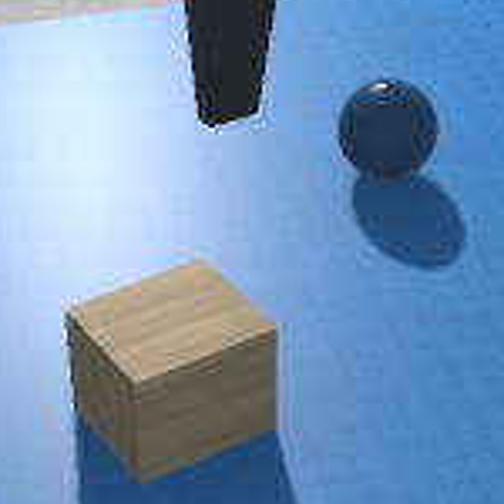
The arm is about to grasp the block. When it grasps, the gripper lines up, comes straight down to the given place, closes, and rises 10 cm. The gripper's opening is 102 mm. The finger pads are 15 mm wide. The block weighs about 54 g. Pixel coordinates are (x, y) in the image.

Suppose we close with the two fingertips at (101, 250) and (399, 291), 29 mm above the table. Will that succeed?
No.
